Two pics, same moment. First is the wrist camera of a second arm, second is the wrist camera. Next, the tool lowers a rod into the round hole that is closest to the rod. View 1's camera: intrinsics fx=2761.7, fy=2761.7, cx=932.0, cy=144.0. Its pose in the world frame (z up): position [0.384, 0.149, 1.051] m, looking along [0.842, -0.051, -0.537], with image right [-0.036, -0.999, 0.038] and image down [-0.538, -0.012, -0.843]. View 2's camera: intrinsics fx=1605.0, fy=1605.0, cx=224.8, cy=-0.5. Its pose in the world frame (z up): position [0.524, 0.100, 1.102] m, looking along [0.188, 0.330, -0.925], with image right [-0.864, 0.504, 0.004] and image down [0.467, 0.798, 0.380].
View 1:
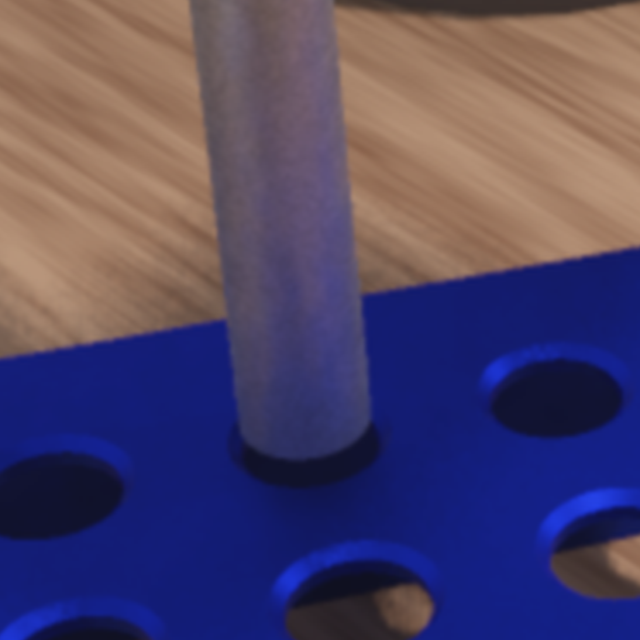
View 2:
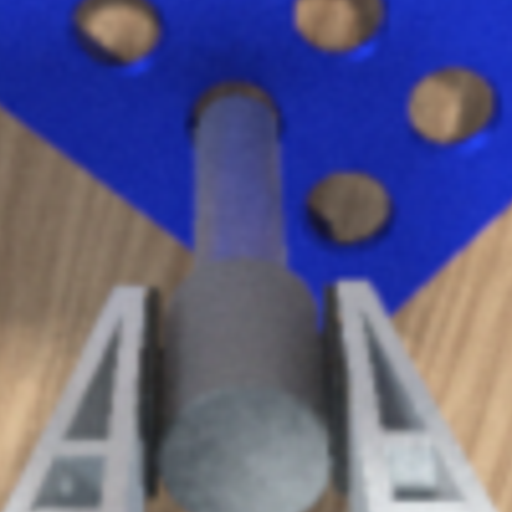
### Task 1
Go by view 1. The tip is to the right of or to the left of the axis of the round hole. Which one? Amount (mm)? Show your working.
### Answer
Tip at x=305, y=418, round hole at x=309, y=436
Gap along the axis ≈ 2.3 mm
Pushed straight in, it lands at x=307, y=438
Its miss has a component of 2.5 px to the left
Scale that way ≈ 11.87 px/mm
Offset = 2.5 / 11.87 = 0.2 mm
Answer: 0.2 mm left

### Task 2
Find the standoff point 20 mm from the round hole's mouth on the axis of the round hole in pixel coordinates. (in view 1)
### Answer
x=289, y=246

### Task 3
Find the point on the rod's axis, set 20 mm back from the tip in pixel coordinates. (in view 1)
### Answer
x=285, y=226

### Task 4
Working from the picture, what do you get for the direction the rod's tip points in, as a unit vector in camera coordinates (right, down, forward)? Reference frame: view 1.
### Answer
[-0.04, 0.84, 0.54]

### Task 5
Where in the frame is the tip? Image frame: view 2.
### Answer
x=237, y=131

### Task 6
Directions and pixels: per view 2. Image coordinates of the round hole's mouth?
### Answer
x=234, y=124

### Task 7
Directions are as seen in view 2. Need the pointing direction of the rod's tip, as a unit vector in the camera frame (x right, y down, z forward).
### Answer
[0.00, -0.38, 0.93]

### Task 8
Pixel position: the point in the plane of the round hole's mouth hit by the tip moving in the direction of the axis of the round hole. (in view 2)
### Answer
x=237, y=124

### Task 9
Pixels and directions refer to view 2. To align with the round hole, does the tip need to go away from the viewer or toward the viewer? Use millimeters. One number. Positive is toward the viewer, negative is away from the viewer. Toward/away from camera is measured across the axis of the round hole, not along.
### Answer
-0.1
